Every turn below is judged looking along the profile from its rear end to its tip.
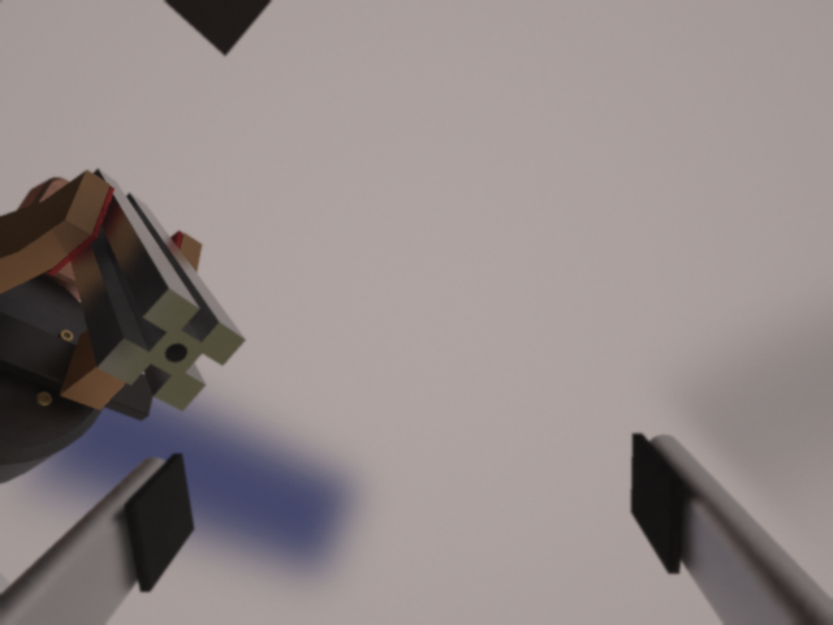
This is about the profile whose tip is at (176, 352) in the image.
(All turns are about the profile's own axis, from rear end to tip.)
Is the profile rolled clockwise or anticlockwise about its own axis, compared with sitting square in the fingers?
Anticlockwise

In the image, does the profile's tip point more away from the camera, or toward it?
Toward

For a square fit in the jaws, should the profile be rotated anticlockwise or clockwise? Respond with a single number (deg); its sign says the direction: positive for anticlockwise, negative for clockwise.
-5
